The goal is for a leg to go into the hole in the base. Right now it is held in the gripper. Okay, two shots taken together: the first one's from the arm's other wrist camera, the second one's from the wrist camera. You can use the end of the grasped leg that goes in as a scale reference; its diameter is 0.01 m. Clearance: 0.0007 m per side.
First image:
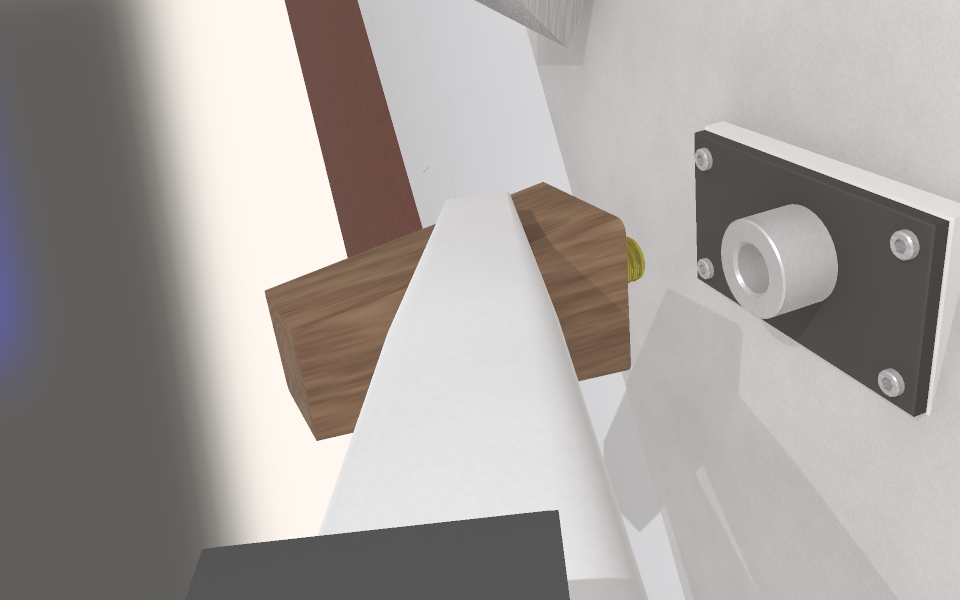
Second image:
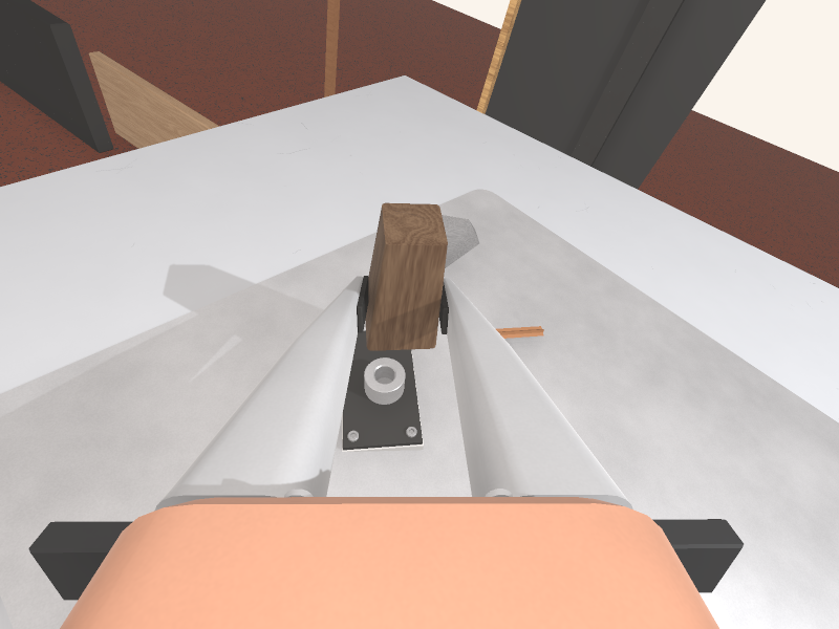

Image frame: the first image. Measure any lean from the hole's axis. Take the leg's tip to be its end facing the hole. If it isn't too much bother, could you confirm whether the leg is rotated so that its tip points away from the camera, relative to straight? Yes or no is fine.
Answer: Yes
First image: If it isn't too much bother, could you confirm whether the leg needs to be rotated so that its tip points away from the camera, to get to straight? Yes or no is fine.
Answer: No
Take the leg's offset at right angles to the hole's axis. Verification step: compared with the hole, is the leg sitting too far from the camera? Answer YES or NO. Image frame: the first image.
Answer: YES
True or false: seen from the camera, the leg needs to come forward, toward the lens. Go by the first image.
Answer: True
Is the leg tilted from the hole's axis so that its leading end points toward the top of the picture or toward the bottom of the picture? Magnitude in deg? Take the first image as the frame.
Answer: up, 1°
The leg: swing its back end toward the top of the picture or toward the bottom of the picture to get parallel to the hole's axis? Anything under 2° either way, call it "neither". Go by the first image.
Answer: neither
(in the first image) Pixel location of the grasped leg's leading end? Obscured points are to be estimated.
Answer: (632, 258)
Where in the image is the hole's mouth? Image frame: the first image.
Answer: (750, 269)
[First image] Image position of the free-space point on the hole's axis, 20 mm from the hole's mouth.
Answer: (670, 294)
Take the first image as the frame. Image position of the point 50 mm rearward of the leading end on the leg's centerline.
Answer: (419, 323)
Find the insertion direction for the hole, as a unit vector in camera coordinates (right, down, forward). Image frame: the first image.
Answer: [0.93, -0.27, 0.25]
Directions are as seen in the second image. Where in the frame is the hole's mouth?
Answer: (384, 374)
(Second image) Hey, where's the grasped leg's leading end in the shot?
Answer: (397, 334)
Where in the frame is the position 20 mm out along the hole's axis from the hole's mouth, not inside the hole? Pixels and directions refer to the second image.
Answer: (385, 352)
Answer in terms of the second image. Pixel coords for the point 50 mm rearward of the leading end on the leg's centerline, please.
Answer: (406, 270)
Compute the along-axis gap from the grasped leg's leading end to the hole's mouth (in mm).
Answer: 23.9 mm
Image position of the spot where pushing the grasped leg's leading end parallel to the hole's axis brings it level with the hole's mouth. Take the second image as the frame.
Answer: (395, 360)
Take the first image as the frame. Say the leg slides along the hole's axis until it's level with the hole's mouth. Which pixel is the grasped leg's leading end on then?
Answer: (727, 230)
